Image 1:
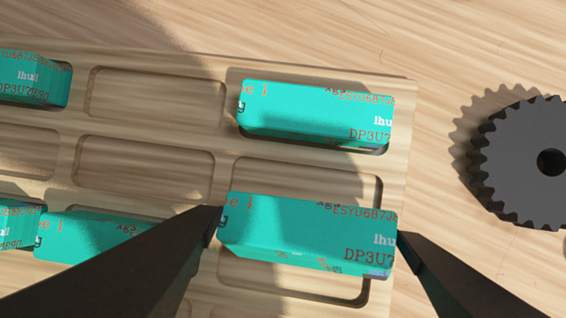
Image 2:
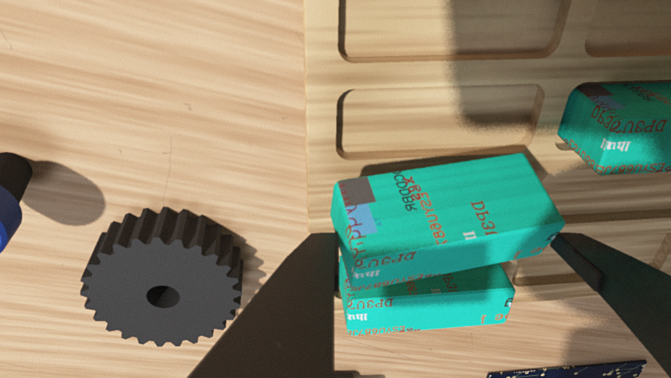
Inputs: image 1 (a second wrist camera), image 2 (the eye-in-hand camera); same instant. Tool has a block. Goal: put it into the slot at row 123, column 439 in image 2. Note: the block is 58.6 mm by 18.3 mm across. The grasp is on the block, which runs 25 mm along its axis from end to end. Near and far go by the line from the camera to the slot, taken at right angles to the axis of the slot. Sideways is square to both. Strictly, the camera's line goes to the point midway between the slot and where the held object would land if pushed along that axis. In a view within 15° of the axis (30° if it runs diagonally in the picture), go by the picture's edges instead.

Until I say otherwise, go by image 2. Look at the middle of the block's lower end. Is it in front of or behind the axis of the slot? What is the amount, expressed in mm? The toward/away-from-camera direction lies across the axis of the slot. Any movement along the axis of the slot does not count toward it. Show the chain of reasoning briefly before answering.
Leading end at (426, 183), slot at (439, 123)
Gap along the axis ≈ 14.2 mm
Pushed straight in, it lands at (414, 159)
Its miss has a component of 19.6 px away from the viewer
Scale that way ≈ 2.65 px/mm
Offset = 19.6 / 2.65 = 7.4 mm
=> 7.4 mm behind

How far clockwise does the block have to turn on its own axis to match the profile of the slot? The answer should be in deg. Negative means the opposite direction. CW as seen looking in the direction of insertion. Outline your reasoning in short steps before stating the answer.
Across its leading end, its midline runs from (333, 198) to (512, 170)
Matched to the slot, that would run from (333, 198) to (512, 170)
So it's rolled about 0°
=> 0

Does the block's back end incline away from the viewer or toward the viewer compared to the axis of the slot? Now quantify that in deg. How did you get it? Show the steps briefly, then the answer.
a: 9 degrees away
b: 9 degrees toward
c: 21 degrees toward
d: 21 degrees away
Leading end at (426, 183)
20 mm back along its center line: (451, 241)
If it were straight, that would be at (446, 225)
The difference has a component of 19.9 px away from the viewer
At about 2.73 px/mm, that's 19.9 / 2.73 = 7.3 mm
Its back end leans asin(7.3 / 20) = 21° that way, so its leading end points toward the viewer
=> d

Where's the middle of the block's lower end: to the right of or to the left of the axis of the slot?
left

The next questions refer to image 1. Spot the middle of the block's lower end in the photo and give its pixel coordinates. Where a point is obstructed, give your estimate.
(312, 244)

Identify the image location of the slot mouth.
(293, 268)

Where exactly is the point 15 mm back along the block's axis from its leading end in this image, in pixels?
(307, 234)

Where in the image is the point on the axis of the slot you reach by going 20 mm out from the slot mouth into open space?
(289, 278)

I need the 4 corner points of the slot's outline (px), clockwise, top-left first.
(222, 227), (375, 251), (367, 310), (214, 284)

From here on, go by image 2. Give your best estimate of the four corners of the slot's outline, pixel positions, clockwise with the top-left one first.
(336, 89), (548, 83), (529, 152), (335, 161)

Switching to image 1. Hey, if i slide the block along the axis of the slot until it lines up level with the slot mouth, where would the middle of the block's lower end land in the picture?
(313, 240)

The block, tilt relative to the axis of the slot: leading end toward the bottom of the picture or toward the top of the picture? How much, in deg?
21 degrees down

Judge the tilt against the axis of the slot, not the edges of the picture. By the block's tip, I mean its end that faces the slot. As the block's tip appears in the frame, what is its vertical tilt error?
Tip tilted down

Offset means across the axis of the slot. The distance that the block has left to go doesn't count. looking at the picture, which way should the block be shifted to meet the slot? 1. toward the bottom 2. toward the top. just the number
1
